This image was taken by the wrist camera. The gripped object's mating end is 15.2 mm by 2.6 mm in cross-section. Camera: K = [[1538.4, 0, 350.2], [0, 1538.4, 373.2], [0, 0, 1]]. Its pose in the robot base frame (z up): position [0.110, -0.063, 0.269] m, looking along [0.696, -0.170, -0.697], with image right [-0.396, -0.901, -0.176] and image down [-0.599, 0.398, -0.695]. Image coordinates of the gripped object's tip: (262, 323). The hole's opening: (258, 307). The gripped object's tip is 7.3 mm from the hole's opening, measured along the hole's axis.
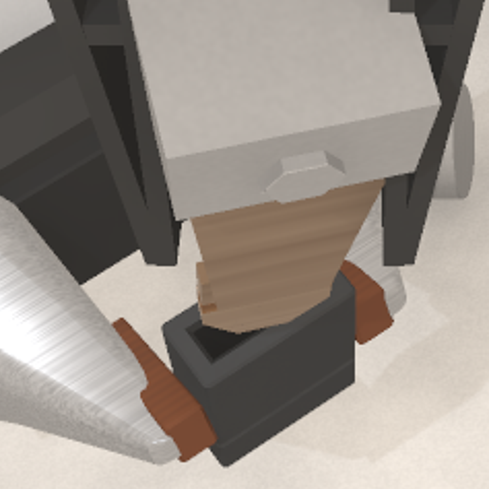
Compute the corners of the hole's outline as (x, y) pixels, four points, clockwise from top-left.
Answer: (192, 330), (303, 259), (324, 285), (212, 357)
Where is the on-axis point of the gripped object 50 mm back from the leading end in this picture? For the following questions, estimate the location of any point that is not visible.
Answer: (275, 152)
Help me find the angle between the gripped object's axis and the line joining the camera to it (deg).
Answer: 18°
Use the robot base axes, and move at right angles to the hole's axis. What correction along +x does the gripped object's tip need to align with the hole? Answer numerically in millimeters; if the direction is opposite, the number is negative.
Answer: 5
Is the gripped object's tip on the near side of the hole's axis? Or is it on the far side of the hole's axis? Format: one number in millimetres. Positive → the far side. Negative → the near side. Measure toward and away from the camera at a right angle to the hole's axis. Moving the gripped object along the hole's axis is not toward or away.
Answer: -6
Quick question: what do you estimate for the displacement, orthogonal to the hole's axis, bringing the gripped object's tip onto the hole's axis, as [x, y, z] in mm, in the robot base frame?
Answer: [5.0, -1.6, 2.2]
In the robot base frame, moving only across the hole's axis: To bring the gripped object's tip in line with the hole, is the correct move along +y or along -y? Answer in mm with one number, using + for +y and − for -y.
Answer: -2
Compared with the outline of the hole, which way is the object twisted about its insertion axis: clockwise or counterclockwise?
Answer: It's twisted clockwise.
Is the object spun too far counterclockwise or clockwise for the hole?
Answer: Clockwise
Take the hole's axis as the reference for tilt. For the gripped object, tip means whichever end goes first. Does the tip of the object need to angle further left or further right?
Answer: Further right
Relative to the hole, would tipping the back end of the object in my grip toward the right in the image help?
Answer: No
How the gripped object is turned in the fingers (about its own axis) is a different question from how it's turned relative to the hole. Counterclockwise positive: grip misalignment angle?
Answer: +14°
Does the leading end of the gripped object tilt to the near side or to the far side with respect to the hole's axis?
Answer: Far side
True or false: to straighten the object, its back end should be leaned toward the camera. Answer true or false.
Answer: false
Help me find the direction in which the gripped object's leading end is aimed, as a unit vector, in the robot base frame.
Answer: [0.53, 0.02, -0.85]
